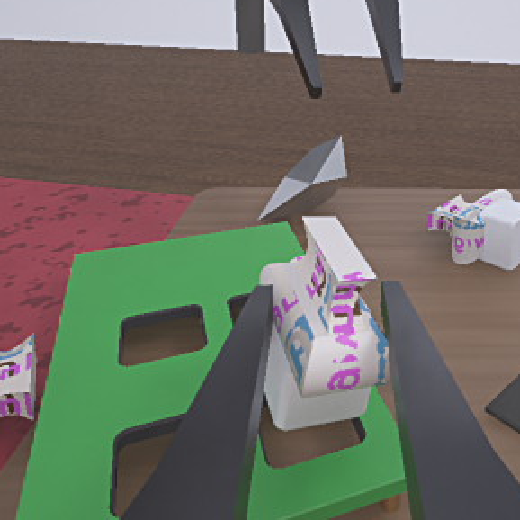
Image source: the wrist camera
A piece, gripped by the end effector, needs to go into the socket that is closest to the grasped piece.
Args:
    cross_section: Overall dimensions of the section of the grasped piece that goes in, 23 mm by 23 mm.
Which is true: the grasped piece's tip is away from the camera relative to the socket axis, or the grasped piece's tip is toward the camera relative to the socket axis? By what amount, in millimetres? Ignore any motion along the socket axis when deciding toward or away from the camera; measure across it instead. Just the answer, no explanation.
toward, 3 mm

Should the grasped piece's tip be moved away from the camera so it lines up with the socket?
yes

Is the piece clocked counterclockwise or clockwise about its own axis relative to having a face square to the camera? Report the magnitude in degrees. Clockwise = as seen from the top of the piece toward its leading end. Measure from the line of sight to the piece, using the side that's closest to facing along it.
counterclockwise, 25 degrees

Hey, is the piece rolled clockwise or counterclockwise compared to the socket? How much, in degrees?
counterclockwise, 2 degrees

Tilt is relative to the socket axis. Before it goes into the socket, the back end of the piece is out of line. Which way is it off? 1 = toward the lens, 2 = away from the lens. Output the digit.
1

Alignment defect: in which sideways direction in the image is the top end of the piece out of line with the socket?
Right

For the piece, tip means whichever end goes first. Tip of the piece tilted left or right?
Left

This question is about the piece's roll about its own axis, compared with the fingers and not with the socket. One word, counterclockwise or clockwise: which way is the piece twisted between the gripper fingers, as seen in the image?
counterclockwise

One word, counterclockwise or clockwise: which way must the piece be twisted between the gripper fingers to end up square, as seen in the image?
clockwise
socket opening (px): [307, 417]
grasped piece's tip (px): [309, 388]
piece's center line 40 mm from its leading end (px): [336, 246]
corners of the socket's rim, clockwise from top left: [252, 397], [336, 375], [366, 439], [270, 469]
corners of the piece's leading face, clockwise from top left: [257, 363], [335, 353], [365, 415], [277, 432]
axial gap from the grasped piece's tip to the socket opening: 11 mm
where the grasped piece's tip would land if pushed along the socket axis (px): [310, 426]
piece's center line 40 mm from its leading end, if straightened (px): [307, 242]
